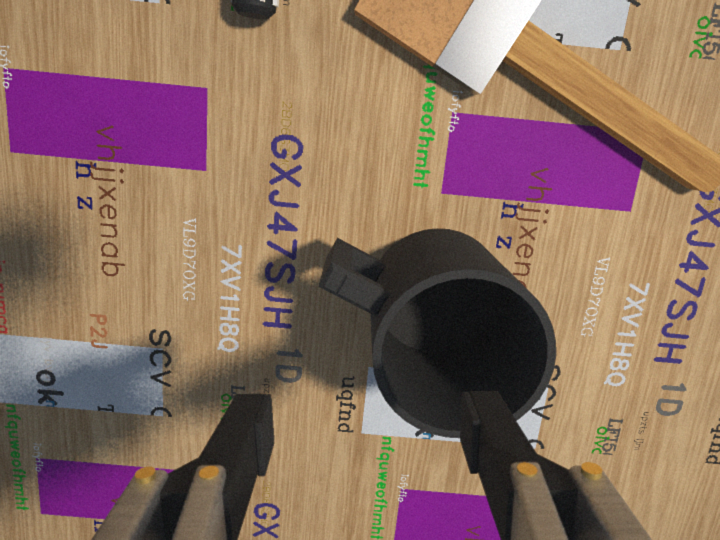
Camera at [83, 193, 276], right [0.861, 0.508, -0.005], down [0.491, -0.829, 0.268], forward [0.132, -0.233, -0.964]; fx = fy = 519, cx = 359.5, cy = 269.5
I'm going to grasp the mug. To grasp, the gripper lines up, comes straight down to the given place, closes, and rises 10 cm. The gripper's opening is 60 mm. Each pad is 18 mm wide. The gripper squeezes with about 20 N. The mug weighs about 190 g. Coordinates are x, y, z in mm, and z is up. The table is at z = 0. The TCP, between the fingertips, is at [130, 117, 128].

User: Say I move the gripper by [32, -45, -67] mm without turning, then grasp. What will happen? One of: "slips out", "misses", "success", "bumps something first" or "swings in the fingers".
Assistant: misses
